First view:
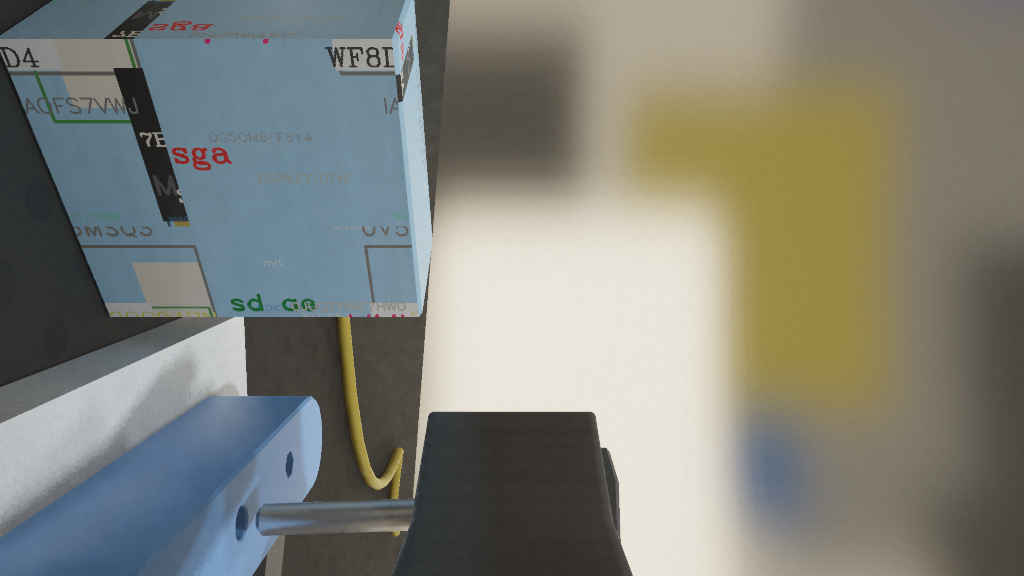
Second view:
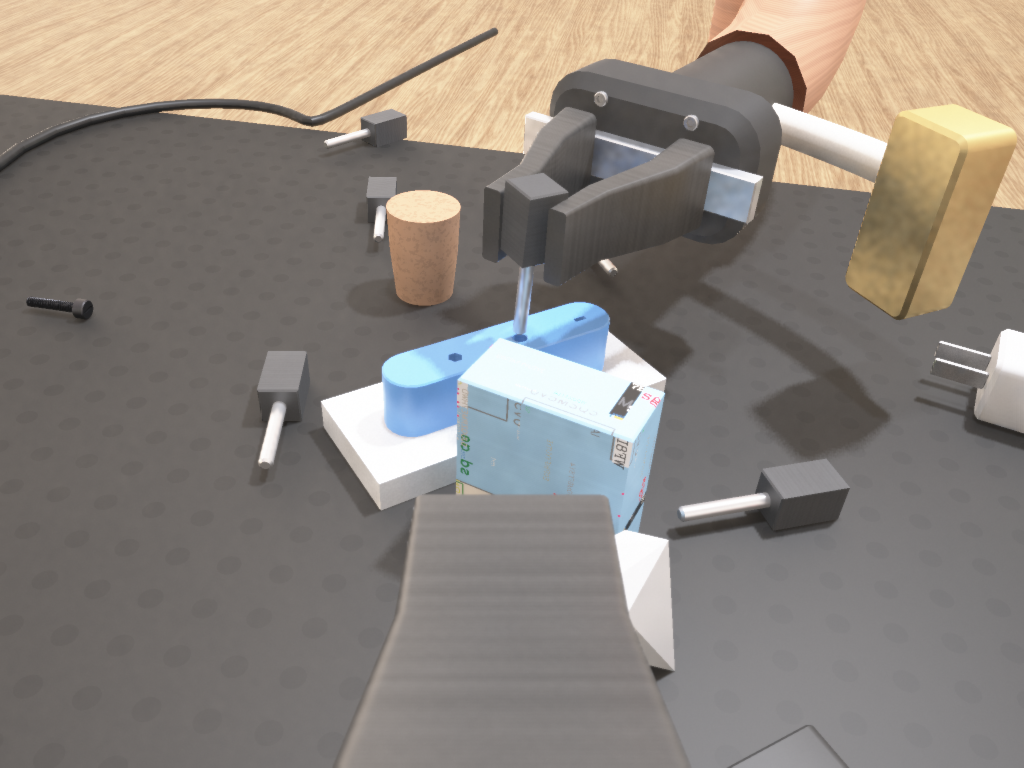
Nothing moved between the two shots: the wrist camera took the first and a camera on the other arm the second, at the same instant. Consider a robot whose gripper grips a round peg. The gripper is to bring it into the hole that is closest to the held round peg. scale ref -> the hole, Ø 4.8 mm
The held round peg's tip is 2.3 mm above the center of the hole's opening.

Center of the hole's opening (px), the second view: [519, 337]
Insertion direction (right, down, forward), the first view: [-1.00, 0.00, 0.00]
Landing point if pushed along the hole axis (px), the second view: [518, 338]
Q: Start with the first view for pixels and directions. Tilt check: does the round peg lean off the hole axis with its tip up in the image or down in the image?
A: Down
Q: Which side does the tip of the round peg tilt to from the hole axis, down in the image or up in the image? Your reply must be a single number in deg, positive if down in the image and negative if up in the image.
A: 2
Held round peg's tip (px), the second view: [519, 332]
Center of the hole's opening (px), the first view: [241, 522]
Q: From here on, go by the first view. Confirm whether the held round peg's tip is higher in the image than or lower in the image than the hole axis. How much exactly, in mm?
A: 0 mm
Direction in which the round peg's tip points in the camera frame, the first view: [-1.00, 0.05, 0.03]
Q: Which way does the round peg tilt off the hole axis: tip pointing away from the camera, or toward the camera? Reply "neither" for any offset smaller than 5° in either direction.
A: neither
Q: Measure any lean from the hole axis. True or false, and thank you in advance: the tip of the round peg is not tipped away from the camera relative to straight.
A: False
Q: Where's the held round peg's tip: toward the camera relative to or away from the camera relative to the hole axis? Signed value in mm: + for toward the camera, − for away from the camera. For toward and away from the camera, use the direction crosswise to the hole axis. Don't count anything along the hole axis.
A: 0
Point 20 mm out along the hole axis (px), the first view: [380, 522]
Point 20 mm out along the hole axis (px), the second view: [523, 283]
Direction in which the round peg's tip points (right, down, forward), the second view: [-0.09, 0.78, 0.62]
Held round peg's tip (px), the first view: [259, 519]
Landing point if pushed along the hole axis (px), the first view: [243, 519]
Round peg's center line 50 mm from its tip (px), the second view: [536, 189]
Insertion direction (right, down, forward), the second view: [-0.05, 0.80, 0.60]
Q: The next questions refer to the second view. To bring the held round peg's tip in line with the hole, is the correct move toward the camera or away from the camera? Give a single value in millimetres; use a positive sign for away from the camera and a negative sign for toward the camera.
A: 0
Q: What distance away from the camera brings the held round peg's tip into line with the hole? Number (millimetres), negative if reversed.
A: 0
